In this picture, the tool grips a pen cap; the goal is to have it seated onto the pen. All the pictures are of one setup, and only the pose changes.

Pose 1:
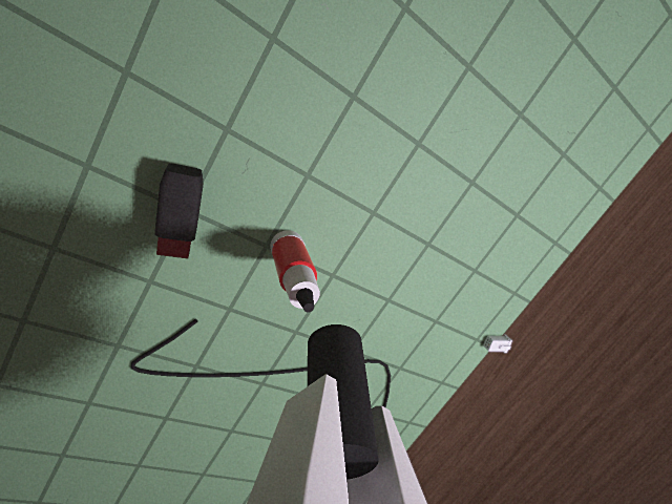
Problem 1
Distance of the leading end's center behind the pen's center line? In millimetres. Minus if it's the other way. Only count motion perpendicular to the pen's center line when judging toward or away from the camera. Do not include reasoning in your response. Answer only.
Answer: -2.4
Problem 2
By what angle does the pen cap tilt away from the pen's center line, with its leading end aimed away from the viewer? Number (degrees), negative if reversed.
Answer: -6
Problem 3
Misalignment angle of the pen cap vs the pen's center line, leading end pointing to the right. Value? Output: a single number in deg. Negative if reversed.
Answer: +14
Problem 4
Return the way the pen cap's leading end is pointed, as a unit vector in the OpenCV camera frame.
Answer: [-0.05, -0.58, 0.82]
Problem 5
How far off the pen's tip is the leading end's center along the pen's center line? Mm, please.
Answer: 25.7 mm

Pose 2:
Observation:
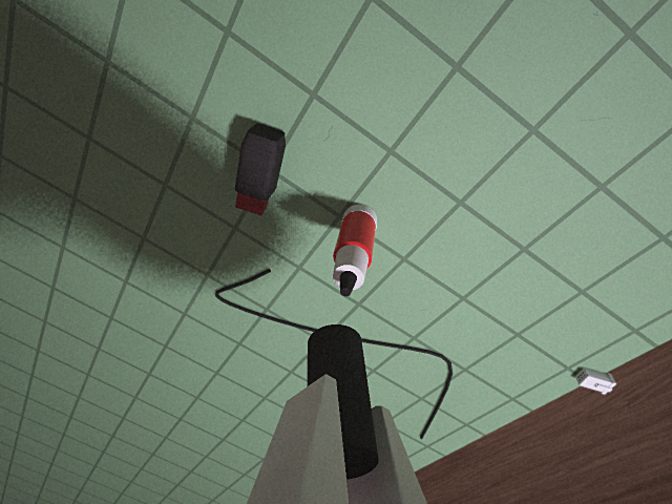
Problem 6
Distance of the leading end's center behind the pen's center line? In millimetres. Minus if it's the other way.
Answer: -0.2
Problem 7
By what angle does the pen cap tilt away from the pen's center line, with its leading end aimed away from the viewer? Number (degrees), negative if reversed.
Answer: 0
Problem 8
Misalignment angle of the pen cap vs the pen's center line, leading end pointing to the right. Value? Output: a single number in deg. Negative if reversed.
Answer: -12
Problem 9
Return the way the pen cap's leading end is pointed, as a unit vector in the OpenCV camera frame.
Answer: [-0.05, -0.58, 0.82]
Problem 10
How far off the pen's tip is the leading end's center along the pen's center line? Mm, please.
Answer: 25.3 mm

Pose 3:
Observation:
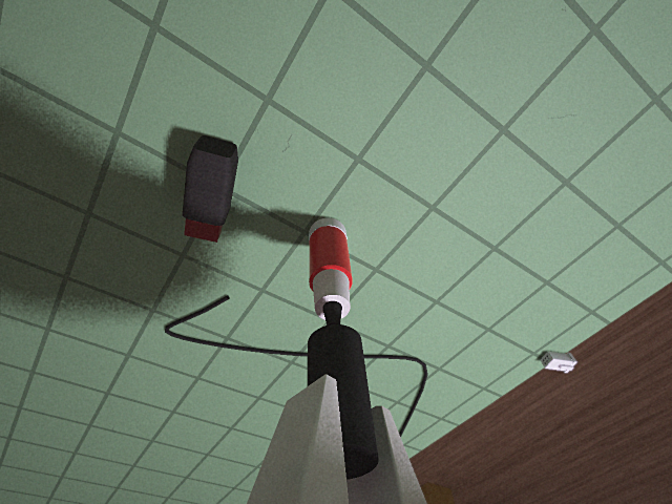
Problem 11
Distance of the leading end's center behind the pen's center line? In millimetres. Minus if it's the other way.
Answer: 0.0
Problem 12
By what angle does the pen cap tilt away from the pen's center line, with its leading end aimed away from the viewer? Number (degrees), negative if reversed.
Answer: 0
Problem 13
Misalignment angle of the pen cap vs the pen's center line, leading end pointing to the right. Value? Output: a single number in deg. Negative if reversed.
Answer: 0
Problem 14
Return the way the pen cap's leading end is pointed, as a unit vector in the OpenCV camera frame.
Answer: [-0.05, -0.58, 0.82]
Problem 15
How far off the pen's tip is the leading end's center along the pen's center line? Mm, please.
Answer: 6.6 mm

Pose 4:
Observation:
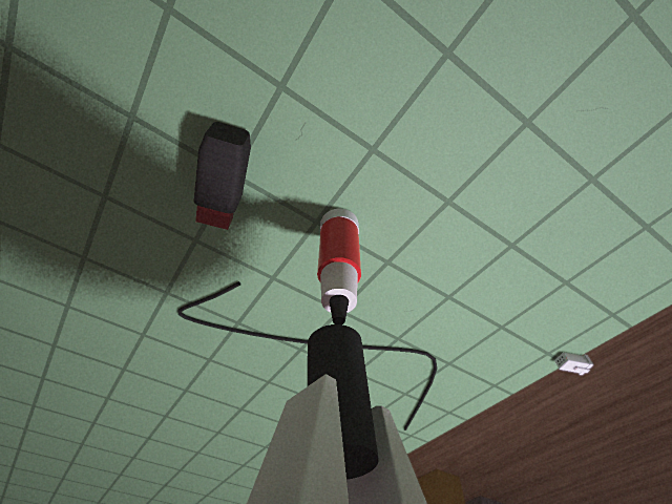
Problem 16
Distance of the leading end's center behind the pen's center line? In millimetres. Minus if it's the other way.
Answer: +2.0
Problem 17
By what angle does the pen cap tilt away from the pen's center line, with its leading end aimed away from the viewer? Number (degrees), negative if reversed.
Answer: +2
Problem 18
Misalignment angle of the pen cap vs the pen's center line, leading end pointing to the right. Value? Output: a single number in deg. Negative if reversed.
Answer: -4
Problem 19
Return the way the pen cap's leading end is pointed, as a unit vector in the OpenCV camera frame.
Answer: [-0.05, -0.58, 0.82]
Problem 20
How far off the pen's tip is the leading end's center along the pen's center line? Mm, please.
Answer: 7.1 mm

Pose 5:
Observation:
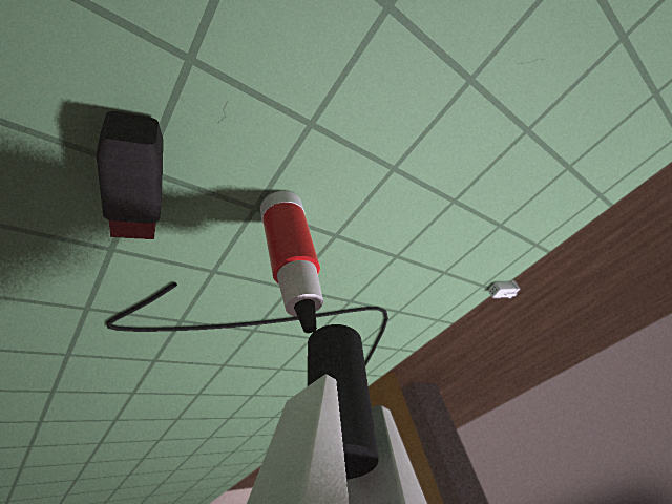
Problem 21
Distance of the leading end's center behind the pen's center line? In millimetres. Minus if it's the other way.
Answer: +6.4
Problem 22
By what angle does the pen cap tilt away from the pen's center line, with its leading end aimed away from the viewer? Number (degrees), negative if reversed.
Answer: +15
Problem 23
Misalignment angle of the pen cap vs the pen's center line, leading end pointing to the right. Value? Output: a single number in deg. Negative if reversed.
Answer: +10
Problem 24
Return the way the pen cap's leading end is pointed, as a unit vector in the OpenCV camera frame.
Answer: [-0.05, -0.58, 0.82]
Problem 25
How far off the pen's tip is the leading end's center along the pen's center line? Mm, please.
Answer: 3.2 mm

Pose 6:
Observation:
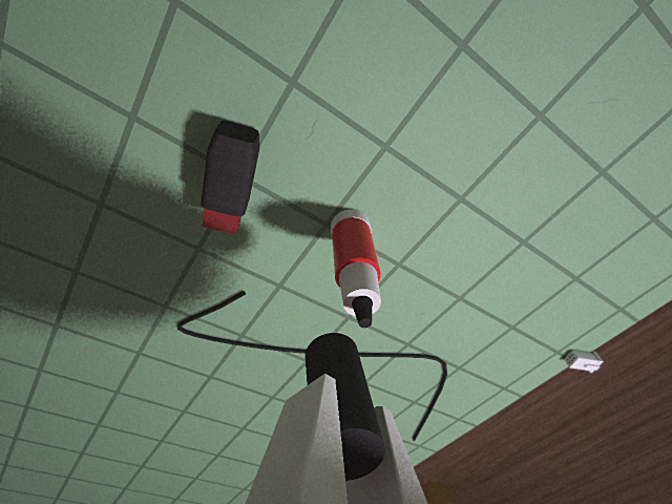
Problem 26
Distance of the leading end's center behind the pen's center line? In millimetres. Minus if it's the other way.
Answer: +10.5
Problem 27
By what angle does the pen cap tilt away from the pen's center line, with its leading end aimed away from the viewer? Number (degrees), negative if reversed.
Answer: +12
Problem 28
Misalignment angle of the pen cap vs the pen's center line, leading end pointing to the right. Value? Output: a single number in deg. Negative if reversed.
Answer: -5
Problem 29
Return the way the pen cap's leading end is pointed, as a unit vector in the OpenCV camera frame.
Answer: [-0.12, -0.39, 0.91]
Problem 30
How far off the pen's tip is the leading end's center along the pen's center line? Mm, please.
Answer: 2.0 mm
